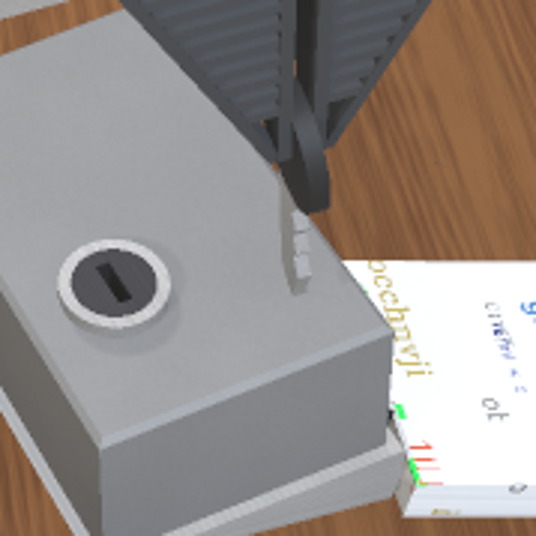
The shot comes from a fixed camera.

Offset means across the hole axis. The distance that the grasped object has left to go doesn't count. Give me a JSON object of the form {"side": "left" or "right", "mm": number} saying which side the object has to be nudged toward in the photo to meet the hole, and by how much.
{"side": "left", "mm": 28.8}

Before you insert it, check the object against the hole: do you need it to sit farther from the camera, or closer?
Farther

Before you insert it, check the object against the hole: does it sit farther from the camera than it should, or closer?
Closer

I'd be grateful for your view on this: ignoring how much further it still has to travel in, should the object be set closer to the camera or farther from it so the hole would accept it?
farther

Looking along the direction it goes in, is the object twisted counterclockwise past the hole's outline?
No.

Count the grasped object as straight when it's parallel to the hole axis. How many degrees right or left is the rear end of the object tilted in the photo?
2° left.

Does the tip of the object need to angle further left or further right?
Further left

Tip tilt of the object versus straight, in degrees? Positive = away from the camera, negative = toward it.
+5°

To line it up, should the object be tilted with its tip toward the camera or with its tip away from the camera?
Tilt it 5° with its tip toward the camera.
